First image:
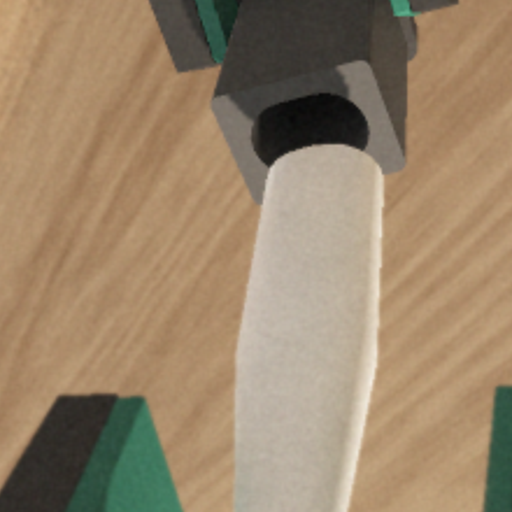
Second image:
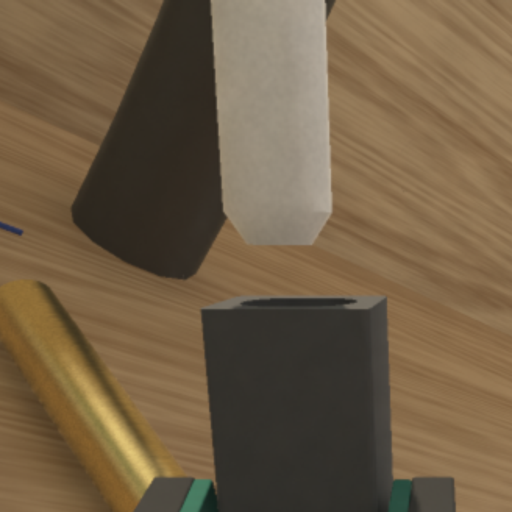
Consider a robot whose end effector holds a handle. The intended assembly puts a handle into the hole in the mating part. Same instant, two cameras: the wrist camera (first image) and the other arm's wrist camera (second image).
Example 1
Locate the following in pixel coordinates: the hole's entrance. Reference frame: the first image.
(310, 135)
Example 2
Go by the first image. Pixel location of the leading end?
(327, 164)
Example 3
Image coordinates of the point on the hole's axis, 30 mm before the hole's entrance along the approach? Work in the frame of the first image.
(290, 269)
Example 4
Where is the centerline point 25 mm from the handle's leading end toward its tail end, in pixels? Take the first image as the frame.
(314, 289)
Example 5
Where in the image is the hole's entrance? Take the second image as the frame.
(299, 302)
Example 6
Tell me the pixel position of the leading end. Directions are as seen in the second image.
(279, 244)
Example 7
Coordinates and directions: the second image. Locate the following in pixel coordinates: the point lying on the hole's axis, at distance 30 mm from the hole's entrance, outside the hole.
(284, 45)
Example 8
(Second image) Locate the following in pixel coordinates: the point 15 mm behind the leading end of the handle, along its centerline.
(273, 118)
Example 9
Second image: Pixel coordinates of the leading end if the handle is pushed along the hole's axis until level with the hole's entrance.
(283, 301)
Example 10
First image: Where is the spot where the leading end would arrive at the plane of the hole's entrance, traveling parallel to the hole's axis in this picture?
(331, 137)
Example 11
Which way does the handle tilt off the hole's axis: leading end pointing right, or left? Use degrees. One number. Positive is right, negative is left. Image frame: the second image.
-1
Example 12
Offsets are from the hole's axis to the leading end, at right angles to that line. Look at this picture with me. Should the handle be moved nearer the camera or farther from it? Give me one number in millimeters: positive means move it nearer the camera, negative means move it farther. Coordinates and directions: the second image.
+1.5 mm
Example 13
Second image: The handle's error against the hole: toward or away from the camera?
Away
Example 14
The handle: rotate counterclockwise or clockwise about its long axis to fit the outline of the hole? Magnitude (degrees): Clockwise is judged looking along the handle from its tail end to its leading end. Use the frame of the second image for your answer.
10° counterclockwise
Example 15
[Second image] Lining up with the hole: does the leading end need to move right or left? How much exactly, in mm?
2.0 mm right
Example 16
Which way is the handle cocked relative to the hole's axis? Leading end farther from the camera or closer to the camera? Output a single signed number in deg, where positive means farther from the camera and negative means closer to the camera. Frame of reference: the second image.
-2
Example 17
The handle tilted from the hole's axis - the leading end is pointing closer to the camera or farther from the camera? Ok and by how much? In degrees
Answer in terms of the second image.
2° closer
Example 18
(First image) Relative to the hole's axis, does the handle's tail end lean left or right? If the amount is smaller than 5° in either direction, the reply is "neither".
neither
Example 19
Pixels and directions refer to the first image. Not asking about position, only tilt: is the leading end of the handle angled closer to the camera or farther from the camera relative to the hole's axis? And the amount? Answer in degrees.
2° closer
